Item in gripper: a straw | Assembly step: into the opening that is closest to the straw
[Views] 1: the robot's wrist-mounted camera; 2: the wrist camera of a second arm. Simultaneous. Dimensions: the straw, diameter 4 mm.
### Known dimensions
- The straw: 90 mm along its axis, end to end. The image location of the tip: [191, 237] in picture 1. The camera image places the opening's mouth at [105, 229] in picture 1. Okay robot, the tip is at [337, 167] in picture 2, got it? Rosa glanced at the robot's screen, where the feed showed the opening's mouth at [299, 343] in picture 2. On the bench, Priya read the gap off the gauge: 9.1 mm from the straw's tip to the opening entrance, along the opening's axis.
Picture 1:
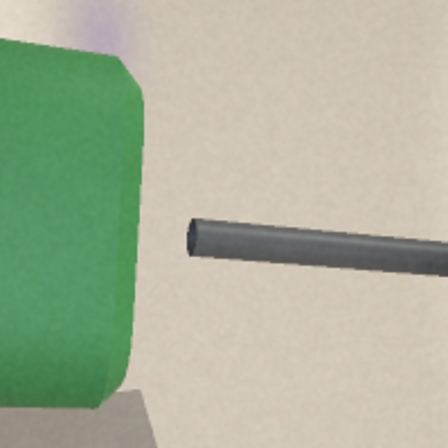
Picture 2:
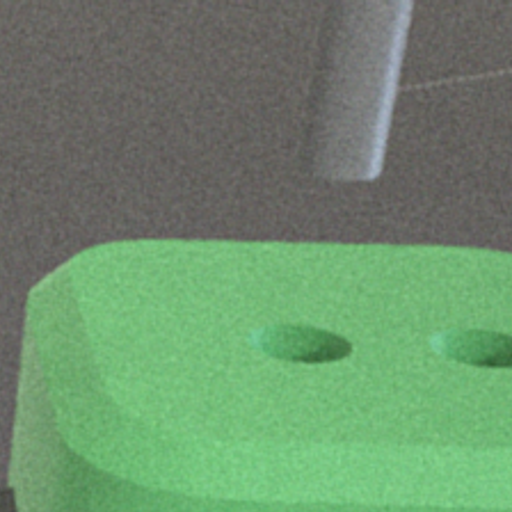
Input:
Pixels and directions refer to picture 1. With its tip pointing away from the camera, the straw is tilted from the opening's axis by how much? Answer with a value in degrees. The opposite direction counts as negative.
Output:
0

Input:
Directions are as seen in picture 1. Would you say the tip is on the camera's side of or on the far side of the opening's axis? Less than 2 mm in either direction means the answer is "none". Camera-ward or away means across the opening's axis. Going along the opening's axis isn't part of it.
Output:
none
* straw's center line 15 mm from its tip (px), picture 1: [322, 248]
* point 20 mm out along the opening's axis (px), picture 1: [287, 245]
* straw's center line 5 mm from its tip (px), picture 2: [355, 64]
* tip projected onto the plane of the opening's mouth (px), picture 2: [306, 343]
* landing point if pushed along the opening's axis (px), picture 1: [106, 229]
